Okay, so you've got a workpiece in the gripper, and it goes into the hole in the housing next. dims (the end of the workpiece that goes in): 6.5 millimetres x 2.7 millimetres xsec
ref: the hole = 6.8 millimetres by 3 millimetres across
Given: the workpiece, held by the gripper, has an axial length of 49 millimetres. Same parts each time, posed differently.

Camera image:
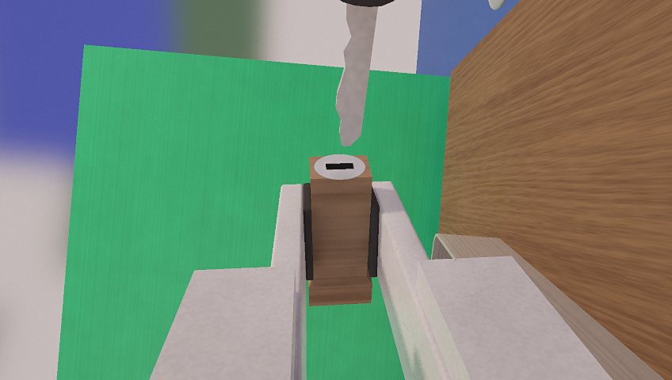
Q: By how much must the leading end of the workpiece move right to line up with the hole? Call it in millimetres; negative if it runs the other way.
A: -1.3

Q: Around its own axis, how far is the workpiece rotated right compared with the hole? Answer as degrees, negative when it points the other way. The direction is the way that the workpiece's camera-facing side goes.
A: -3.4

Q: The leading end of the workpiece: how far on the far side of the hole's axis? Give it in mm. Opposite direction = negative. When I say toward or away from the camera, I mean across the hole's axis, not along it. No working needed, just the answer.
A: +0.9

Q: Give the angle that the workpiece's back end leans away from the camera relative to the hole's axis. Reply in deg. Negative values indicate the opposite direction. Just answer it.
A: +2.5

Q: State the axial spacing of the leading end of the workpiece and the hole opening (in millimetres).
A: 5.8 mm

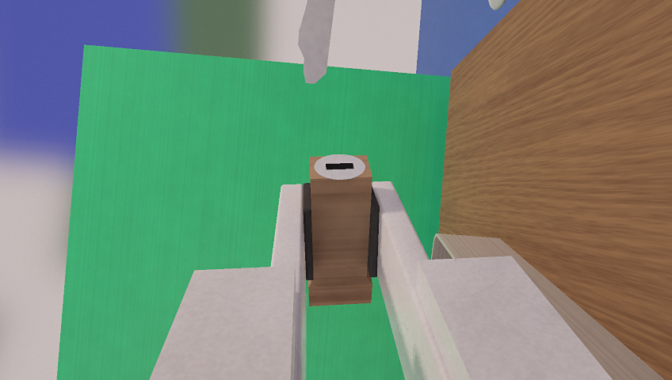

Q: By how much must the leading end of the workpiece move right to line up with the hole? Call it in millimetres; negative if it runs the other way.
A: +6.7

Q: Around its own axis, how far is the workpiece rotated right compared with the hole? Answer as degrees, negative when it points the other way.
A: -1.3

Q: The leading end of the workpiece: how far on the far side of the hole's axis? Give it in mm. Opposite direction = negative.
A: +3.1

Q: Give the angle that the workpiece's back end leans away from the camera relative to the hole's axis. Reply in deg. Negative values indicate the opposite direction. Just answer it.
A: -17.0

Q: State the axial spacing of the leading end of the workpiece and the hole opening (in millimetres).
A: 20.6 mm

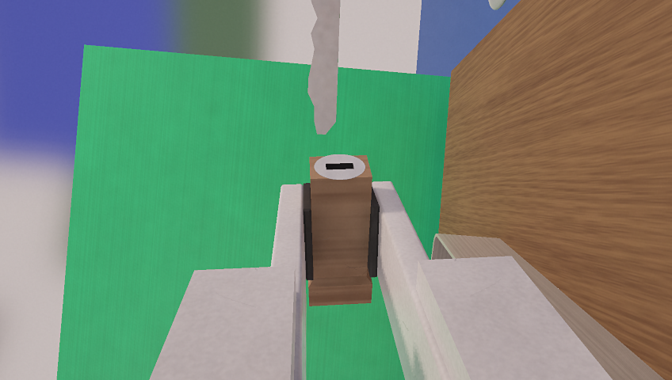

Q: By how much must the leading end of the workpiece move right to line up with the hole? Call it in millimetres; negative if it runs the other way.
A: +4.3

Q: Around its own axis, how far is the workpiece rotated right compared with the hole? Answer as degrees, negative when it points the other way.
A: -5.1

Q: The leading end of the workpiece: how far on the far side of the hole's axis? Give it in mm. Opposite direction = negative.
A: -0.3

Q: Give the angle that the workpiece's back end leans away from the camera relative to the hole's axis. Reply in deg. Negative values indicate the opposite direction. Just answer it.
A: +14.8

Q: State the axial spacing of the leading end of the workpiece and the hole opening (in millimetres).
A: 9.1 mm

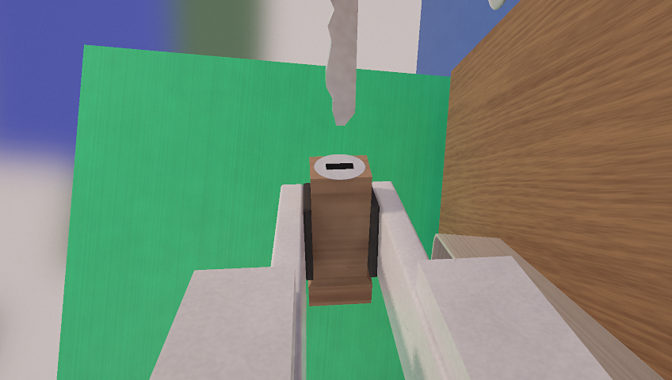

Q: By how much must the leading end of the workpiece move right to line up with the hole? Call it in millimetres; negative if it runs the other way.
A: 0.0

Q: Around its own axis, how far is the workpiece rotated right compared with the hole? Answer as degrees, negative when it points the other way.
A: 0.0

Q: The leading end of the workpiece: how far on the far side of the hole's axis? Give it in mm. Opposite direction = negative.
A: 0.0

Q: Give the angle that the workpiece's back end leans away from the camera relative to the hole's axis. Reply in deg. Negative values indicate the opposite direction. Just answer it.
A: 0.0

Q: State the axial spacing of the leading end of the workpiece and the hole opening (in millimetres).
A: 11.5 mm

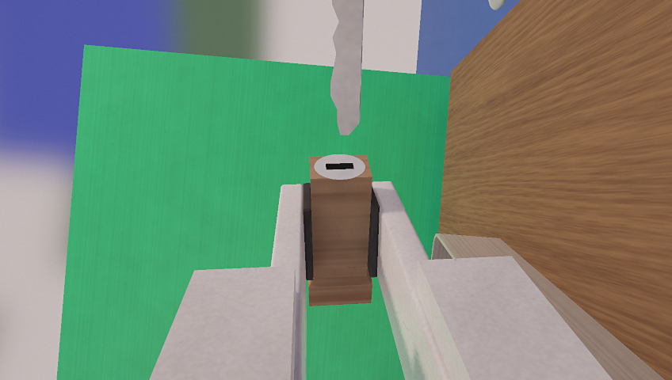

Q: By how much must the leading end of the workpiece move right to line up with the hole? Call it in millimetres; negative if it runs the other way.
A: -1.2

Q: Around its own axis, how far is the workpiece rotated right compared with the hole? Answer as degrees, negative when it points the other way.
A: -11.5

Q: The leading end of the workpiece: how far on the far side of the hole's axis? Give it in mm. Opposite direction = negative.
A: 0.0

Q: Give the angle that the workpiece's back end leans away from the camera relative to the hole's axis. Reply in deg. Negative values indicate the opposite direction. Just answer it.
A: +0.3

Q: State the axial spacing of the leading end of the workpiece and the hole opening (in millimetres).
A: 9.1 mm

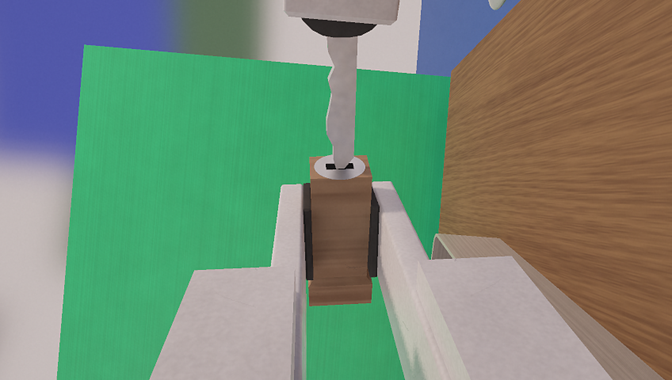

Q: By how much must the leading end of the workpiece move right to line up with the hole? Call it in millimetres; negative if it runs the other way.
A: 0.0

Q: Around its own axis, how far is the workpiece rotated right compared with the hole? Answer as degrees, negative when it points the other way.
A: 0.0

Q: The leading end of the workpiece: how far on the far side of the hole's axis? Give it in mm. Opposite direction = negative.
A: 0.0

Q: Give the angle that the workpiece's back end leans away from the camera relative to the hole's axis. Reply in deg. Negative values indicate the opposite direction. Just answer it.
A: +0.1

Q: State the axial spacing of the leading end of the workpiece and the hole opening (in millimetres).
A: 0.2 mm

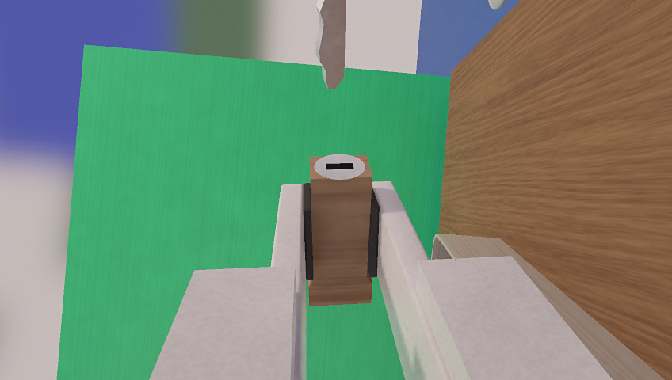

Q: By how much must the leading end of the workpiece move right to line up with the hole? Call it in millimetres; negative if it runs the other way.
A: +2.4

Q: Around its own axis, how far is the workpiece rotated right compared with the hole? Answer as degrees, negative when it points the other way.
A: +17.2

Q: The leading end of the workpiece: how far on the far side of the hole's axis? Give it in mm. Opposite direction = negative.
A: +16.9

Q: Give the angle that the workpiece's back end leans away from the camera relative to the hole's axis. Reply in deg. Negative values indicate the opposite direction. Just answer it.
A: -18.7

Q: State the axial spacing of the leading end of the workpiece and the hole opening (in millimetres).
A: 14.2 mm
